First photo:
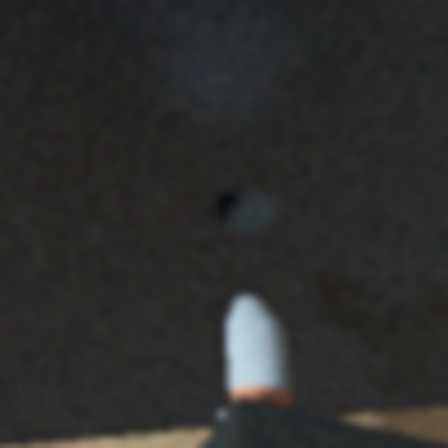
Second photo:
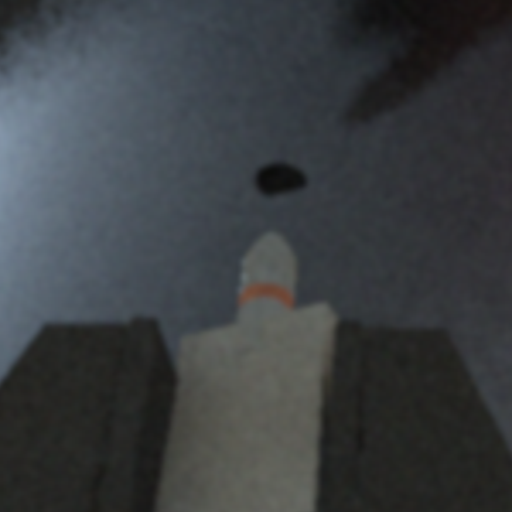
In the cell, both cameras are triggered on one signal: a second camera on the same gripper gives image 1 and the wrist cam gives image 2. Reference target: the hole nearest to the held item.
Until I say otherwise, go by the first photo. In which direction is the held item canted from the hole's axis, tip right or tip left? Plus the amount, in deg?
0°
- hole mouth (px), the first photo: (240, 211)
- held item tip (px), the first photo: (246, 305)
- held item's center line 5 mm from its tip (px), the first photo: (252, 379)
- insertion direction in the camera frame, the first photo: [-0.15, -0.86, 0.48]
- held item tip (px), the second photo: (272, 240)
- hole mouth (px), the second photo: (280, 181)
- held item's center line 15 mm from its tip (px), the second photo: (256, 390)
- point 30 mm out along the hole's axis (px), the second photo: (249, 488)
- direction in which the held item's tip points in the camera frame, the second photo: [-0.01, -0.70, 0.71]
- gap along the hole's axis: 6.9 mm
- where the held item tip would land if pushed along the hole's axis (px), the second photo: (278, 182)
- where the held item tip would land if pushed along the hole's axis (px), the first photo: (239, 209)
